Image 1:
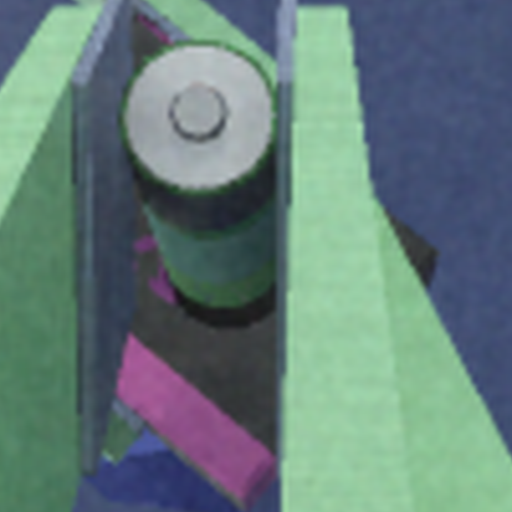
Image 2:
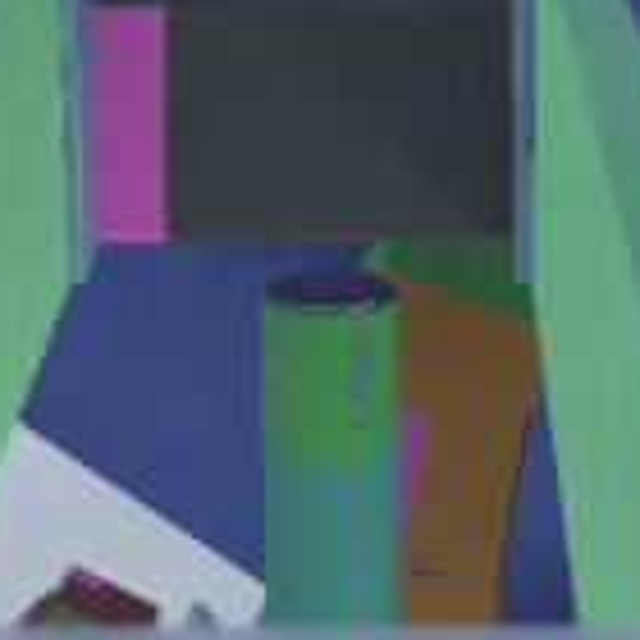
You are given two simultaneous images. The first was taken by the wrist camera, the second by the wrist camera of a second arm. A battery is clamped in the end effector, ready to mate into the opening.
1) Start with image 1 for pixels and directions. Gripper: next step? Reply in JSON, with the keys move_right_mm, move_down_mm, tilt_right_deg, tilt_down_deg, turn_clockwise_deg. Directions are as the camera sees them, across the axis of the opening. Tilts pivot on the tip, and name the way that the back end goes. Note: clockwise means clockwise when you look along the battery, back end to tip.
{"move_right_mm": 0.0, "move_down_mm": 0.0, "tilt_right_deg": 0, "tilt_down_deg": 0, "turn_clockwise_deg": 0}
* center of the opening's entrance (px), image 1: (228, 267)
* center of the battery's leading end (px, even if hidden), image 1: (224, 245)
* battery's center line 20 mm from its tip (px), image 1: (214, 195)
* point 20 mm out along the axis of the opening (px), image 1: (219, 222)
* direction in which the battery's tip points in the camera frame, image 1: [0.05, 0.32, 0.95]
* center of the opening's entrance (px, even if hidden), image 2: (330, 156)
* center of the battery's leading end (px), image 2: (330, 288)
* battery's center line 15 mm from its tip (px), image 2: (330, 474)
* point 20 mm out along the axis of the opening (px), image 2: (331, 407)
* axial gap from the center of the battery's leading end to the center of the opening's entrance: 10 mm
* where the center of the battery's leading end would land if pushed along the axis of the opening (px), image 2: (330, 156)
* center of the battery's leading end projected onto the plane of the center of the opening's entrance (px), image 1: (228, 268)
